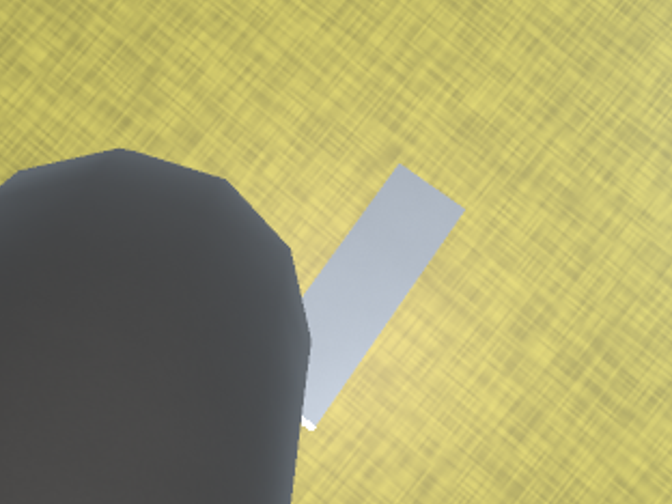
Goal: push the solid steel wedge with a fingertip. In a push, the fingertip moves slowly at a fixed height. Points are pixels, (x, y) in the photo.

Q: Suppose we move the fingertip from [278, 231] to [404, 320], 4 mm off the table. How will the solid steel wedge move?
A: It slides, and turns clockwise by about 50° (seen from above).
